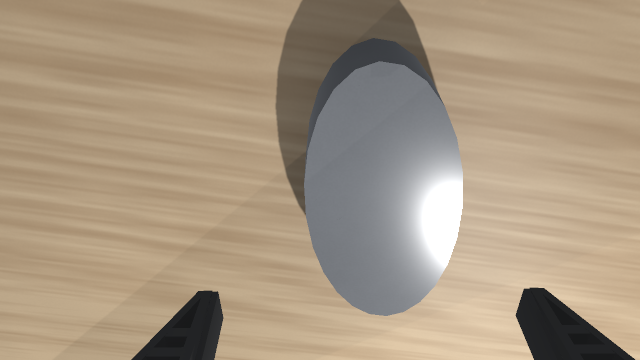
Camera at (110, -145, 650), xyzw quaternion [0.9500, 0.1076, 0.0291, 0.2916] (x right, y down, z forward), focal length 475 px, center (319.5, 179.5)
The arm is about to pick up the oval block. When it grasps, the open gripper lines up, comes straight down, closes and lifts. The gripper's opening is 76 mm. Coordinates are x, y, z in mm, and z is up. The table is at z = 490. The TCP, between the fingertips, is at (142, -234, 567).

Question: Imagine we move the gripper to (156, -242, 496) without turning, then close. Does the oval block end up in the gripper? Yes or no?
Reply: Yes

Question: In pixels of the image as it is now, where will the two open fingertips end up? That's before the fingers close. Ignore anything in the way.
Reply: (285, 182) and (479, 179)

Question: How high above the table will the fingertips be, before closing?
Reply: 6 mm

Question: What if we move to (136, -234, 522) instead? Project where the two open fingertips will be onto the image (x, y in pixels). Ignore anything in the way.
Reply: (228, 196) and (456, 193)
